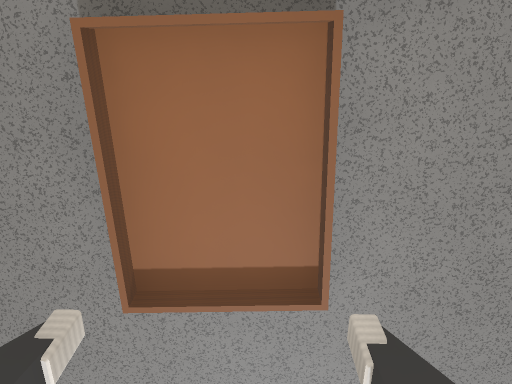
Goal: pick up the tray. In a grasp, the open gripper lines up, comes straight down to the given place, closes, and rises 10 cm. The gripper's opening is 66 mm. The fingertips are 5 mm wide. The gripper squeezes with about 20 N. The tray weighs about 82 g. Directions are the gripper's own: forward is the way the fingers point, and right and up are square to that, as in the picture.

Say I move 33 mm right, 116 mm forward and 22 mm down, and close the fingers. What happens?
It's held firmly, and lifts cleanly.

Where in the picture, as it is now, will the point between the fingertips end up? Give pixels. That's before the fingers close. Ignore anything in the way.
[298, 214]

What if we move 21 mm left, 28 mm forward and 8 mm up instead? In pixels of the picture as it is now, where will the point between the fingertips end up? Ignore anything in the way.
[156, 241]

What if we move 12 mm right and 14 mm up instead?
[265, 277]

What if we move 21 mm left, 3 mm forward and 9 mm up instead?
[133, 286]
